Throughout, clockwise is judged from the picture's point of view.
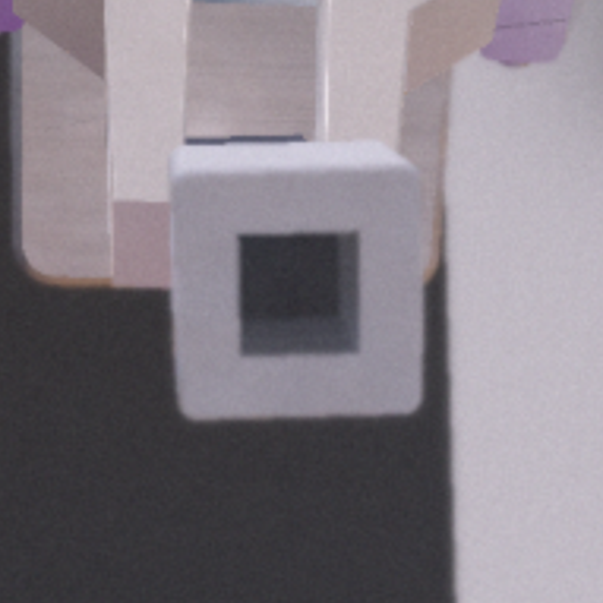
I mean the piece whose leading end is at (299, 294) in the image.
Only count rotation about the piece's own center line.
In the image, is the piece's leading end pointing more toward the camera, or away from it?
Toward
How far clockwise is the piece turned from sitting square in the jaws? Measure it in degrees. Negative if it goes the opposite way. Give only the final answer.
-5
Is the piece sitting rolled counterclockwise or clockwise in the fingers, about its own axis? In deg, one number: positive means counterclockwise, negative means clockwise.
+5
